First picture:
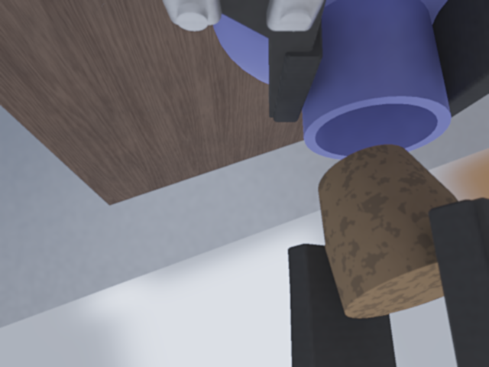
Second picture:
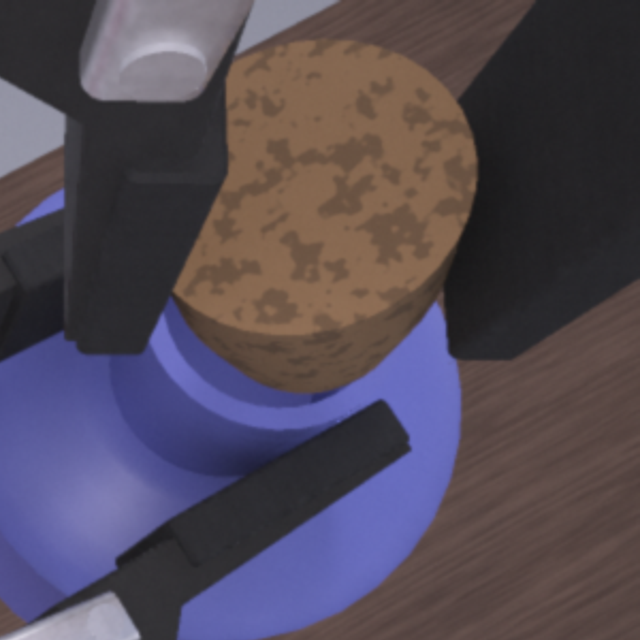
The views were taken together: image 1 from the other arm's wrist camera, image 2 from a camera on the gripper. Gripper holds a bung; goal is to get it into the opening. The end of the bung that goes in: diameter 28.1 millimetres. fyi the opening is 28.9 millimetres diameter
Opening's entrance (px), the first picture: (373, 133)
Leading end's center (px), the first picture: (363, 176)
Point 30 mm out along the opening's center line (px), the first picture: (389, 255)
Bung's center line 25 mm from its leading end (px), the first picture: (413, 277)
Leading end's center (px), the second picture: (308, 303)
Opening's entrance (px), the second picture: (274, 299)
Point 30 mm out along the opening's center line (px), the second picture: (363, 186)
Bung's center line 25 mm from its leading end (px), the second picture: (299, 196)
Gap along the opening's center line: 1.21 cm
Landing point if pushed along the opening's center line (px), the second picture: (277, 338)
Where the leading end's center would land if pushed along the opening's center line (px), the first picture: (357, 129)

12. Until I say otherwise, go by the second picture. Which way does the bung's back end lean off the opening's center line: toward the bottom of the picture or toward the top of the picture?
Up

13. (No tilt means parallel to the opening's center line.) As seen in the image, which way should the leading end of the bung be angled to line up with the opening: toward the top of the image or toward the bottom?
top

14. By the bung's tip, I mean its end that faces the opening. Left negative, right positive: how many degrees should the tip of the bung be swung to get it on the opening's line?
-20°

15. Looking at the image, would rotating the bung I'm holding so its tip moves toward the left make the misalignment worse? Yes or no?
No

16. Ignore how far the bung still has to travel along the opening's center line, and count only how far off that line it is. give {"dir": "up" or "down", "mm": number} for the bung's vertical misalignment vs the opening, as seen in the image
{"dir": "down", "mm": 5.3}

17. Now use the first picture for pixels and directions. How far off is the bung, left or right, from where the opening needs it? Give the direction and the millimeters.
3.5 mm left

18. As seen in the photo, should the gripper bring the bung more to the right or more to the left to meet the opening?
It should bring it more to the right.

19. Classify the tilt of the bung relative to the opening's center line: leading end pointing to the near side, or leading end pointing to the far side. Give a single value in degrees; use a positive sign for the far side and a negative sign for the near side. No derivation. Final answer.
11

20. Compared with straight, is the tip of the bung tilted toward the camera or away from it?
The tip is tilted 11° away from the camera.

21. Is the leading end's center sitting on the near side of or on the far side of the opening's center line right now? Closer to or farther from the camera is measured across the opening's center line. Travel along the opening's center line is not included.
Near side
